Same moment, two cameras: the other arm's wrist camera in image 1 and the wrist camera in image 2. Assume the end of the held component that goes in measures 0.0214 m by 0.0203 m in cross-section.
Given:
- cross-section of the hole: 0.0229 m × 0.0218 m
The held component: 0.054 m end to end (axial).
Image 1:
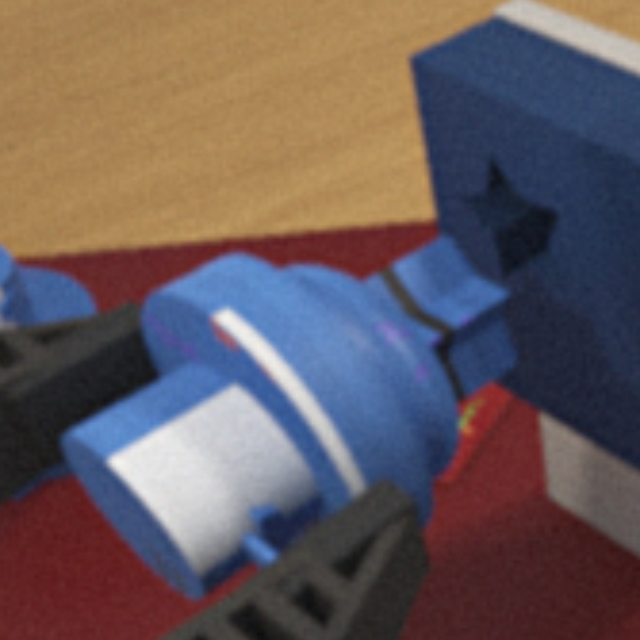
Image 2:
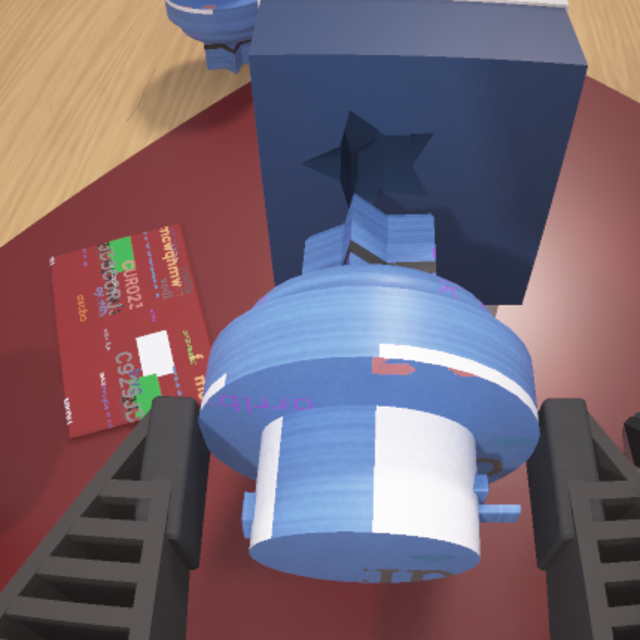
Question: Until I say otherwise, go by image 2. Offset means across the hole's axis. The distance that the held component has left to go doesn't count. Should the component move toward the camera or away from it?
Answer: toward
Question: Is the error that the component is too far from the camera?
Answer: Yes
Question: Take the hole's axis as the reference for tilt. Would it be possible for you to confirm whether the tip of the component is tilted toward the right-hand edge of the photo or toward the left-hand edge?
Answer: It is tilted toward the right-hand edge.
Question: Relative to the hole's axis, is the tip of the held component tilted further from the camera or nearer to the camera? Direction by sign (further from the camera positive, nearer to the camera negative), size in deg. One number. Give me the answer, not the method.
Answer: 0
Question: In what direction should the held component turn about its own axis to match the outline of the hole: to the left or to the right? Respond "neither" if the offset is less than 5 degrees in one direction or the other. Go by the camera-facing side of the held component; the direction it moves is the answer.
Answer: neither
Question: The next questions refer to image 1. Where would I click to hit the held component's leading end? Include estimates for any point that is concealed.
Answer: [473, 301]
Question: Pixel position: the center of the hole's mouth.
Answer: [515, 228]
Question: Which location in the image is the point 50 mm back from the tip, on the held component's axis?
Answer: [158, 499]
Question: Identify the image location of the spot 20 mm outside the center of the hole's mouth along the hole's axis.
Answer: [410, 294]
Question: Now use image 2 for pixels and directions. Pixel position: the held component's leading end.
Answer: [374, 238]
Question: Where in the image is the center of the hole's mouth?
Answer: [372, 164]
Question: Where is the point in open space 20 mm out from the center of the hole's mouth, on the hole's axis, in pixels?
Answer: [373, 255]
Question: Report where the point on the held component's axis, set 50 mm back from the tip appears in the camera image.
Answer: [365, 533]
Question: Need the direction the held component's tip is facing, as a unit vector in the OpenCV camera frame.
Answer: [0.04, -0.80, 0.60]
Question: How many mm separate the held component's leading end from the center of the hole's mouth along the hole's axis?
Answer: 9.9 mm
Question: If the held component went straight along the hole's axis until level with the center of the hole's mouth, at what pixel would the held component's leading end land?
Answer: [374, 196]
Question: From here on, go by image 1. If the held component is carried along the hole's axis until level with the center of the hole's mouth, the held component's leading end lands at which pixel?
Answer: [522, 268]
